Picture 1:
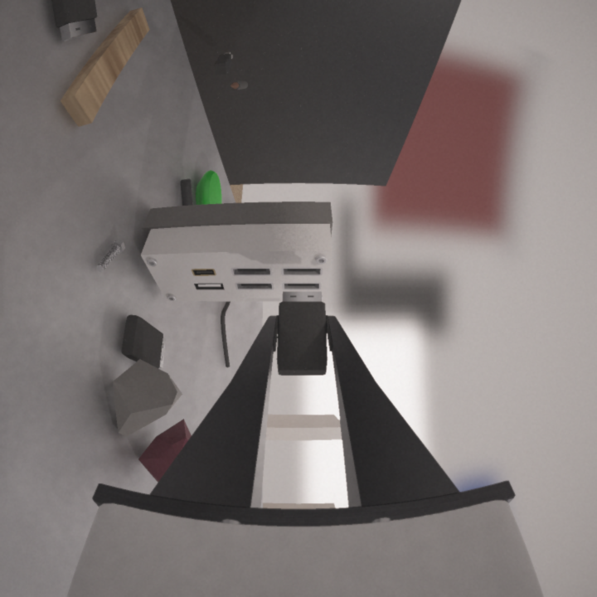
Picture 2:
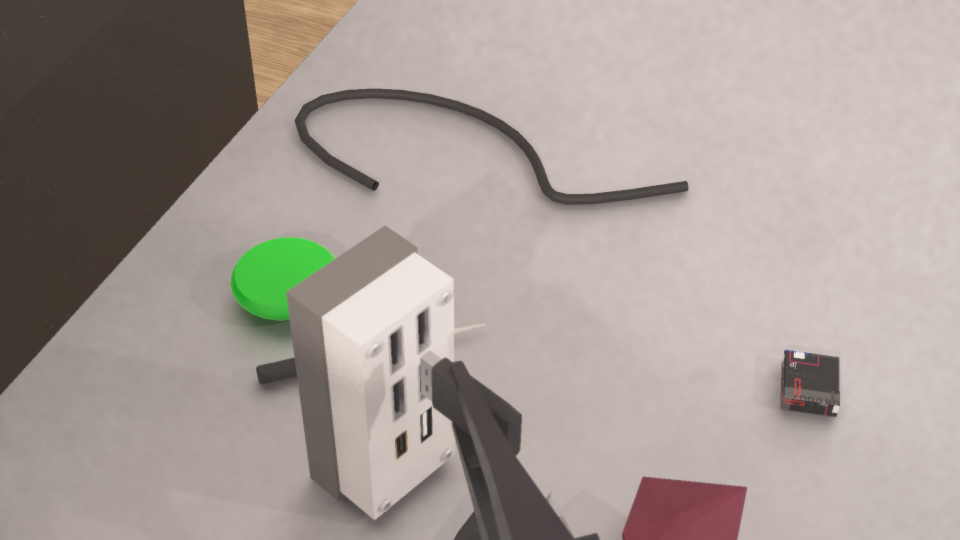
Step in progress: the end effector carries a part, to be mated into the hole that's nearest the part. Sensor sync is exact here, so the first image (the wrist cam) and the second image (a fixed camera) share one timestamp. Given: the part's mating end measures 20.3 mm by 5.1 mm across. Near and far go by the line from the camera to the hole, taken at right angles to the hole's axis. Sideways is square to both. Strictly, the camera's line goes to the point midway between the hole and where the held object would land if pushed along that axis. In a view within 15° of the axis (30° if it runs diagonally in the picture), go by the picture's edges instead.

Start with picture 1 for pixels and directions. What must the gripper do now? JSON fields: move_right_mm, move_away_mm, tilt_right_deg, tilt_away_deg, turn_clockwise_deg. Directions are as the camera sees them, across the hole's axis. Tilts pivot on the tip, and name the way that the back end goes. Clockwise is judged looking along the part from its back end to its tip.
{"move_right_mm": 0.0, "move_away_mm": 0.0, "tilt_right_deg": 0, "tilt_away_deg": 0, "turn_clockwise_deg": 0}
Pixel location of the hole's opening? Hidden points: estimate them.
(301, 271)
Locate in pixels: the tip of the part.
(302, 293)
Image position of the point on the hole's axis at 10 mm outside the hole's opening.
(301, 286)
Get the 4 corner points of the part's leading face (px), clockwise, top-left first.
(282, 291), (321, 291), (320, 296), (282, 296)
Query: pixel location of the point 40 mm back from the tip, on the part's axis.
(302, 365)
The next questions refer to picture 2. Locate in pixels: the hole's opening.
(396, 350)
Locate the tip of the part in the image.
(425, 371)
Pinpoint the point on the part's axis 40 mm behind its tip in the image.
(506, 432)
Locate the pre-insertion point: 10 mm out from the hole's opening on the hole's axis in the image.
(415, 364)
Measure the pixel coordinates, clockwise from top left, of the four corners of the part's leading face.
(419, 357), (429, 349), (430, 386), (420, 393)
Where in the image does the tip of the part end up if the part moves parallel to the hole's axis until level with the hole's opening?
(396, 350)
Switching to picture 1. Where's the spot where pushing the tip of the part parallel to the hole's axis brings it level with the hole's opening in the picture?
(301, 271)
